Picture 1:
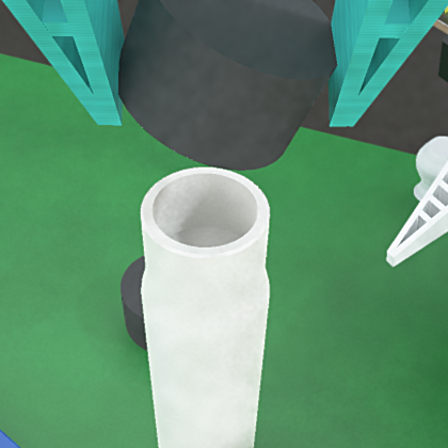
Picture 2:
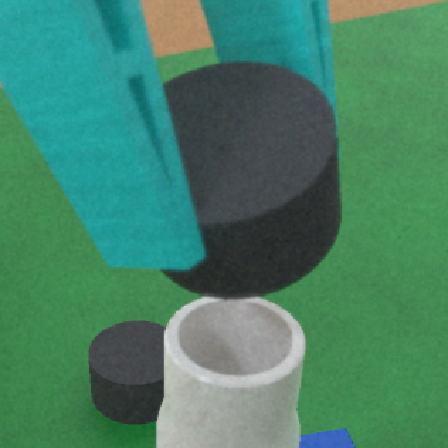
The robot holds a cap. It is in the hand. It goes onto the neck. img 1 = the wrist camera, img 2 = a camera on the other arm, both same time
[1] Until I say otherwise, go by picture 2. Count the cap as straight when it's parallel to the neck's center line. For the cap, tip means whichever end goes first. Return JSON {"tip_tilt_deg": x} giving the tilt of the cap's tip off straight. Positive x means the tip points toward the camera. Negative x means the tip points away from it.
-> {"tip_tilt_deg": -19.1}
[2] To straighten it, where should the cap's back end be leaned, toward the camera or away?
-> It should be leaned away from the camera.
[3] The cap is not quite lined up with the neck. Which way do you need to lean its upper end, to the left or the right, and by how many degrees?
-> To the right, 10.9°
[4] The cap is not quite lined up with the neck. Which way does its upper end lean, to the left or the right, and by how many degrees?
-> To the left, 10.9°
